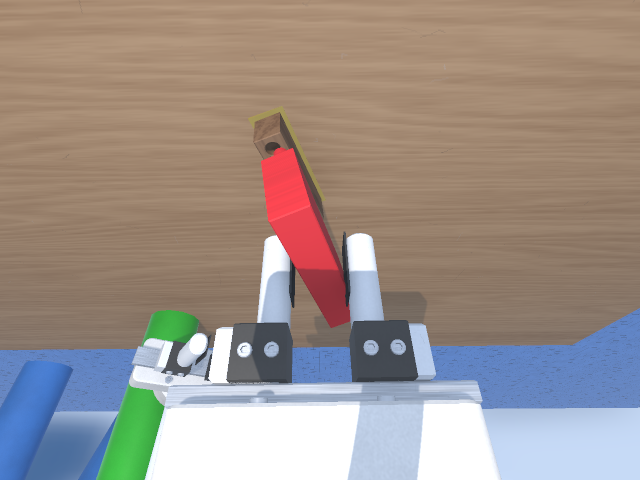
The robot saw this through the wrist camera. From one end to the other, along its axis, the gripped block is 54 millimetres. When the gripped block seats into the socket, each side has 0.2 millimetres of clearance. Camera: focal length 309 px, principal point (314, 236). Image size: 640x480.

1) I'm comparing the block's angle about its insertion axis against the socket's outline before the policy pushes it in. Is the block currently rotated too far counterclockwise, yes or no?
No.
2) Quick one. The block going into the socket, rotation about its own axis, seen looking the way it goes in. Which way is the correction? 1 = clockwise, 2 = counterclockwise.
2
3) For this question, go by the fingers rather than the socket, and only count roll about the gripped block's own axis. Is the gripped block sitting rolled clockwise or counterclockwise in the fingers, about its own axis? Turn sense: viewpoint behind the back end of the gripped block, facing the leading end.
counterclockwise
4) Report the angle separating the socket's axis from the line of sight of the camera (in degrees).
40.5°
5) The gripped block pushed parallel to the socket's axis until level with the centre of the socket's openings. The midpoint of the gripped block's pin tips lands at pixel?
(298, 181)
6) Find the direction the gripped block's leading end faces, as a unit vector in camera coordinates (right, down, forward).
[-0.18, -0.64, 0.74]
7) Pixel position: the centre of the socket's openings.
(293, 186)
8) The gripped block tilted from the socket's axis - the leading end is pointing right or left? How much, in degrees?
left, 6.1°
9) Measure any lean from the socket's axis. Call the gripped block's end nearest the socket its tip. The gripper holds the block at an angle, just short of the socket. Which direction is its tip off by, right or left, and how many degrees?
Left, 6.1 degrees
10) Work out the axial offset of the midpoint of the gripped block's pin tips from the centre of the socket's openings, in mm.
11.3 mm
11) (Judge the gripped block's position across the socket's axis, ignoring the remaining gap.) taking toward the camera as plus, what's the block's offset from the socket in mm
+3.0 mm
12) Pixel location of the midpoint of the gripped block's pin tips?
(300, 196)
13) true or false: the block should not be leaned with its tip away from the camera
true
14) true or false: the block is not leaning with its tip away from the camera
false
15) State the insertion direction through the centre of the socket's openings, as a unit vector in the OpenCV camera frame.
[-0.08, -0.76, 0.64]
